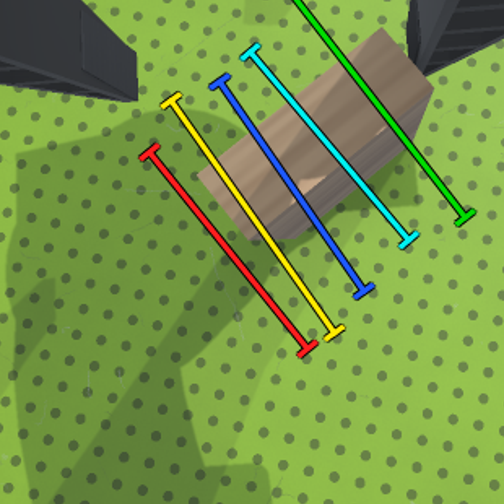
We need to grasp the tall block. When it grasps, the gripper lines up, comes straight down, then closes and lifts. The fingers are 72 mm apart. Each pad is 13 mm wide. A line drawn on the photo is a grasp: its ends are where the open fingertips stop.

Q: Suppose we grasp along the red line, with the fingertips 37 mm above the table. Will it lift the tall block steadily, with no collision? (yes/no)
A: no
